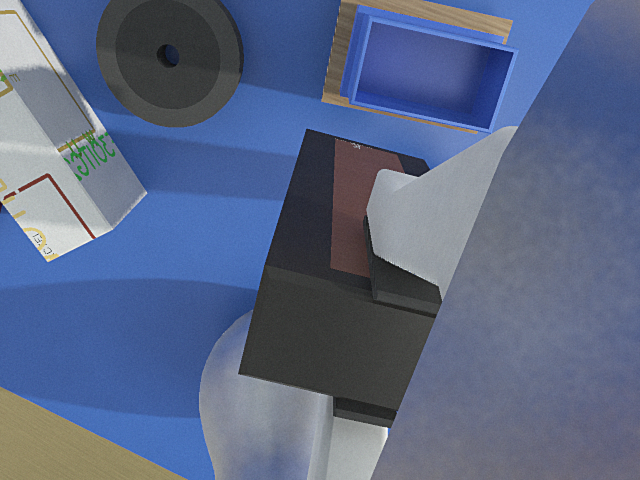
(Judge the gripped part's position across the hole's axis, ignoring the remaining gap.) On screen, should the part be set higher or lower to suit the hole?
higher
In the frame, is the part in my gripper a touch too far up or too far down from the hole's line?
down
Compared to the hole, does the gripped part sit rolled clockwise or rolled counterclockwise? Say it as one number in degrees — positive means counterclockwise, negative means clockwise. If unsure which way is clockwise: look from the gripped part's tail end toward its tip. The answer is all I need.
-3
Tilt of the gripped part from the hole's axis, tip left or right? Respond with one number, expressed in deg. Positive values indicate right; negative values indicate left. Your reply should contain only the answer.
1
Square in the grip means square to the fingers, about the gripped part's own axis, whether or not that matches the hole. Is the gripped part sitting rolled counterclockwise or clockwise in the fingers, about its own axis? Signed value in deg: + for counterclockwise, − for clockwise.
0
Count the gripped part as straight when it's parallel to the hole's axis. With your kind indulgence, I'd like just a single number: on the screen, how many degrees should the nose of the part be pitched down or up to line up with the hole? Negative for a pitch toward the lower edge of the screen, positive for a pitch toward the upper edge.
+2°
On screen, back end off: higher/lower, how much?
Higher, 2°
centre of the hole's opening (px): (432, 77)
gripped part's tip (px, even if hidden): (357, 171)
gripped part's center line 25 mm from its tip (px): (360, 196)
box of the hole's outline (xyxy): [354, 21, 514, 129]
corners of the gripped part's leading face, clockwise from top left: (309, 132), (418, 161), (403, 208), (297, 180)
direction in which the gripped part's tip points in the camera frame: [0.03, -0.37, 0.93]
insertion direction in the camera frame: [0.02, -0.40, 0.92]
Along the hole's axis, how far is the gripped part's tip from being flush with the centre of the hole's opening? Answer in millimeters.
Can't tell exactly when looking along the axis: about 0 to 4 mm. A side view would settle it.
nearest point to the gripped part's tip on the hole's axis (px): (433, 77)
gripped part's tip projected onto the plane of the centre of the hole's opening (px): (357, 170)
